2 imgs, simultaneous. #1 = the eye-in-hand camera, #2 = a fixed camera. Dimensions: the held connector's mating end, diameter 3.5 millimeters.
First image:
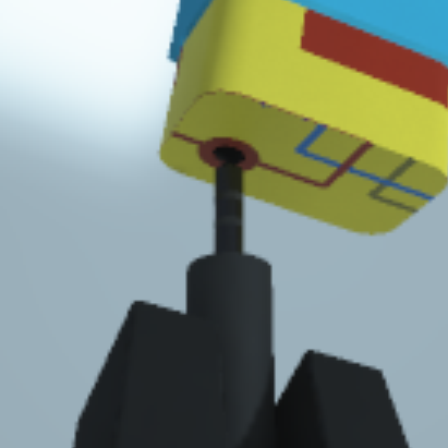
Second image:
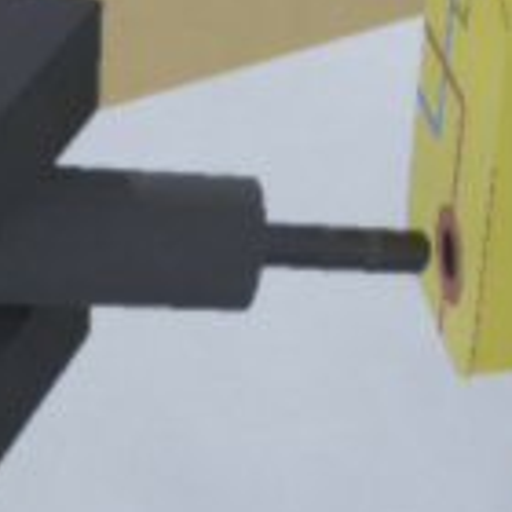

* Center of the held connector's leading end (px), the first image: (229, 167)
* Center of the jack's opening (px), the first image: (228, 154)
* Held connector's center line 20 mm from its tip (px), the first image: (229, 317)
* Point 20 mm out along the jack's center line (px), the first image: (204, 298)
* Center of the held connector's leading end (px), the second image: (426, 252)
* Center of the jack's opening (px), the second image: (449, 254)
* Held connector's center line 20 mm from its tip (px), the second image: (169, 240)
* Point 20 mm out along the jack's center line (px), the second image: (189, 278)
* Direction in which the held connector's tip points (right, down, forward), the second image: [0.92, 0.12, 0.37]
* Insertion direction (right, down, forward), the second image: [0.95, -0.02, 0.33]
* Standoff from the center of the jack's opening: 1.8 mm
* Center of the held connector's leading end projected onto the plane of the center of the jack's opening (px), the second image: (449, 250)
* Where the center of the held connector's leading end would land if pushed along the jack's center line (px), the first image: (231, 155)
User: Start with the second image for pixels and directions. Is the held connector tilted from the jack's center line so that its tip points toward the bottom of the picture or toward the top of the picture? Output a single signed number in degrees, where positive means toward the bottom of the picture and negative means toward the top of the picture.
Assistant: 8
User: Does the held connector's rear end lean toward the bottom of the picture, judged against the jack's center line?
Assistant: No
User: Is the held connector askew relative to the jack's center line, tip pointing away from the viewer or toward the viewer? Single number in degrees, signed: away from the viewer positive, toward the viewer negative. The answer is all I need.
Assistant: 4
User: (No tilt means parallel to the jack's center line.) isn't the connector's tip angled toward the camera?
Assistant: no
